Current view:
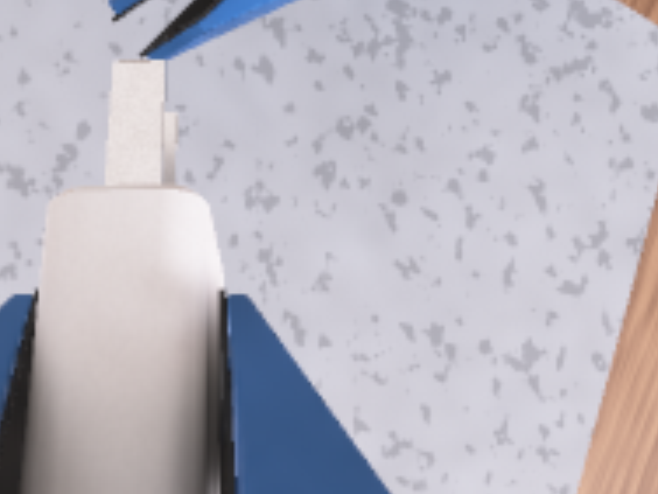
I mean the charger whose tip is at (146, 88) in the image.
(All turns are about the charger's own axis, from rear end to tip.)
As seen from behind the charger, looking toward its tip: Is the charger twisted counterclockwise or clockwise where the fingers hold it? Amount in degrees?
Counterclockwise, 5.9 deg
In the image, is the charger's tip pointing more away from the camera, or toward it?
Away
